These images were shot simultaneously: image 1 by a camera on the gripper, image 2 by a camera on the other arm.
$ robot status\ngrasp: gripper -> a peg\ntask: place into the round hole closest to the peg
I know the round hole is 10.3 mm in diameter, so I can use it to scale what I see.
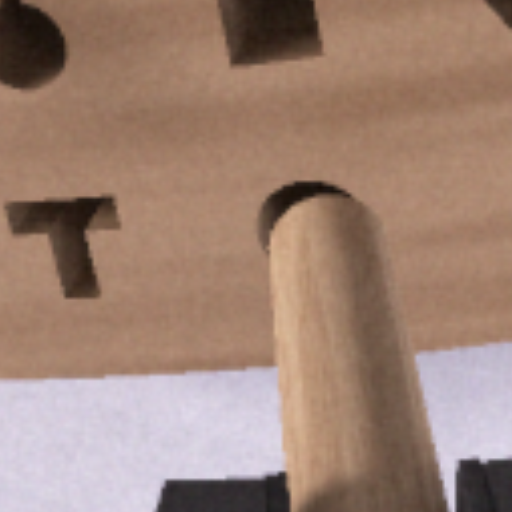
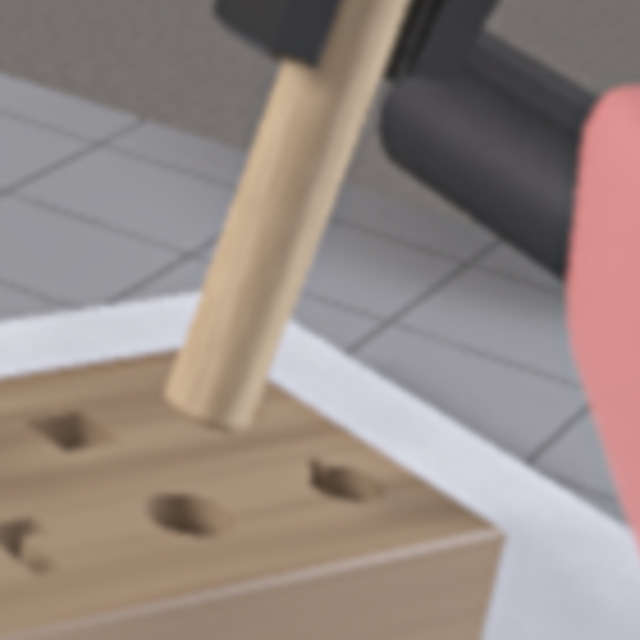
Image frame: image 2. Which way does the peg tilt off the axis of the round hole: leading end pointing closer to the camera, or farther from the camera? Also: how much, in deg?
6 deg closer
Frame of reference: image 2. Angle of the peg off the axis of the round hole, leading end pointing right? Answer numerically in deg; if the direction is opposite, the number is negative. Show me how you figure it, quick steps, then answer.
Leading end at x=204, y=415
30 mm back along its center line: x=296, y=166
If it were straight, that would be at x=254, y=163
The difference has a component of 41.9 px right
At about 9.45 px/mm, that's 41.9 / 9.45 = 4.4 mm
Its back end leans asin(4.4 / 30) = 8° that way, so its leading end points left
So: -8
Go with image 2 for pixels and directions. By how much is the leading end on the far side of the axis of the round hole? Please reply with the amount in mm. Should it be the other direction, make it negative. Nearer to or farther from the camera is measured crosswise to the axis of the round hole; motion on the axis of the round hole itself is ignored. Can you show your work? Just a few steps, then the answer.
Image 2: leading end at x=204, y=415, round hole at x=188, y=514
Image 1: leading end at x=327, y=240, round hole at x=312, y=229
Let g be the gap along the axis, d the offset away from image 2's camera, and s the offset to the right in image 2
s ≈ -0.3 mm
In image 2 it looks 11.1 mm out along the axis: 0.9 g + 0.44 d = 11.1
In image 1 it looks 0.6 mm out along the axis: 0.48 g - 0.82 d + 0.31 s = 0.6
Solving: g = 9.9 mm, d = 5.0 mm
So: 5.0
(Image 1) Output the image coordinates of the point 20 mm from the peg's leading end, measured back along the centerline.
x=346, y=364
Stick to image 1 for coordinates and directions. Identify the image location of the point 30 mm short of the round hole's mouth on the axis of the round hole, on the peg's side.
x=261, y=409
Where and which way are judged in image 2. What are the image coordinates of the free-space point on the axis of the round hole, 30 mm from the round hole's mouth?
x=236, y=265
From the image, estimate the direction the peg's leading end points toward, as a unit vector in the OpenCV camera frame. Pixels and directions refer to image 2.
[-0.28, 0.91, 0.31]
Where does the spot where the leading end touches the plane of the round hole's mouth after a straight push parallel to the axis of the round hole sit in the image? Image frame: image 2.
x=189, y=494
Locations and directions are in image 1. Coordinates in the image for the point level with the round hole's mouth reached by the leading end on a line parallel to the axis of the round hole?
x=340, y=189
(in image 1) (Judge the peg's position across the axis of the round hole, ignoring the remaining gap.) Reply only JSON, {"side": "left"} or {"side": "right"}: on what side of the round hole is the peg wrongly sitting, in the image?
{"side": "right"}
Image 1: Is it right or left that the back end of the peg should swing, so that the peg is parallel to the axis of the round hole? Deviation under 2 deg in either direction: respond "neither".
left
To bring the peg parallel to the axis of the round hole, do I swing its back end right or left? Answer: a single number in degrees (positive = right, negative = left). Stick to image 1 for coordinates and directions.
-10
